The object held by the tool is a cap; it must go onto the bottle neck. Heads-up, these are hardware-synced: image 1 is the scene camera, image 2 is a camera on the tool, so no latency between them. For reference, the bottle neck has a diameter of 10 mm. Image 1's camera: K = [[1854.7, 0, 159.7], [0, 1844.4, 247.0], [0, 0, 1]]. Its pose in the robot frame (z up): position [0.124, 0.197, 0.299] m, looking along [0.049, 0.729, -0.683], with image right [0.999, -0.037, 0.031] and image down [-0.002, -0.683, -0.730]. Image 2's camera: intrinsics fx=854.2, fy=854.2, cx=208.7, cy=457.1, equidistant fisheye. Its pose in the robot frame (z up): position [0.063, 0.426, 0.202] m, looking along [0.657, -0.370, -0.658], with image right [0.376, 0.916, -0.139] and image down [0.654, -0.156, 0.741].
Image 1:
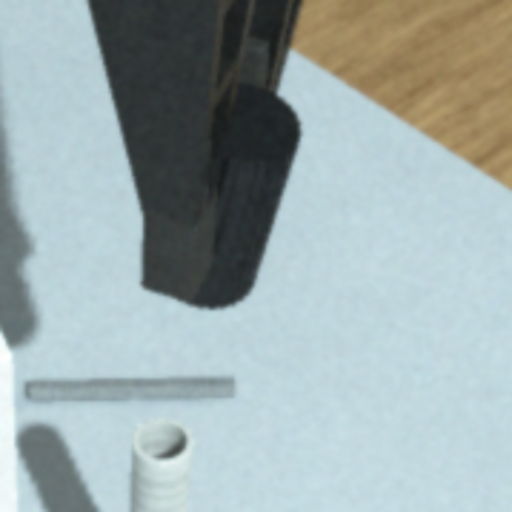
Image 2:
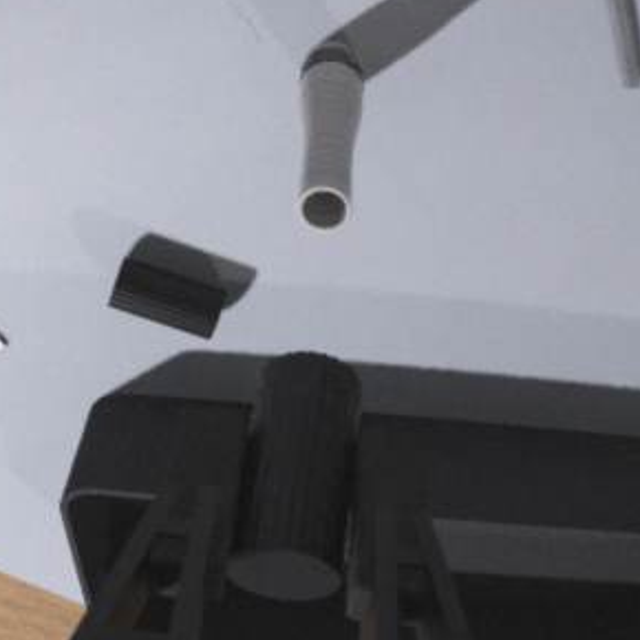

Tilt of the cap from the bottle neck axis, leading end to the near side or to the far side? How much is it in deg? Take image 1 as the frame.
far side, 5°
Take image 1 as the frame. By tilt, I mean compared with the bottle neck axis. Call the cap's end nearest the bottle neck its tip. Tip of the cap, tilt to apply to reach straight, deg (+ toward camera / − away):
5°
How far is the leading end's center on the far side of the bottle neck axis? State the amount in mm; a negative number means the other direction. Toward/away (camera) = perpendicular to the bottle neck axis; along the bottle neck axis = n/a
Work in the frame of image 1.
-2
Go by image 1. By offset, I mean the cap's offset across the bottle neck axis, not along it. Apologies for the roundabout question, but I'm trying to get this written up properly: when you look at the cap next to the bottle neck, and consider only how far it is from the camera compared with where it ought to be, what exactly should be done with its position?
Move it farther from the camera
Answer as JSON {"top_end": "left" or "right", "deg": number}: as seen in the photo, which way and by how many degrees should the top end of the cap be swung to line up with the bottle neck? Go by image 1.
{"top_end": "left", "deg": 8}
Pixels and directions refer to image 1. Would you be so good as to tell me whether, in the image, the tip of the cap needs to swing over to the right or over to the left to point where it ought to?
It needs to swing 8° over to the right.
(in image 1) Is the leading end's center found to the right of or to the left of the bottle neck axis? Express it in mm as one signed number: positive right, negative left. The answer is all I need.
5
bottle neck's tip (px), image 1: (162, 440)
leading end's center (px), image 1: (204, 269)
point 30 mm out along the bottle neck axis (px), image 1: (168, 311)
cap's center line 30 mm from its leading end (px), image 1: (244, 129)
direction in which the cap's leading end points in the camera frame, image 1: [-0.16, 0.65, 0.74]
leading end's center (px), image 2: (311, 384)
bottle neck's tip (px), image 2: (324, 210)
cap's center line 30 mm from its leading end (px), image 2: (283, 566)
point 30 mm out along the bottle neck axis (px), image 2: (317, 311)
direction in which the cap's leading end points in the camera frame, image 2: [0.18, -0.83, 0.53]
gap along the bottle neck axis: 41 mm
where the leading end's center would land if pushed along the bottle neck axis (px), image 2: (322, 234)
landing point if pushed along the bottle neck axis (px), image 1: (192, 449)
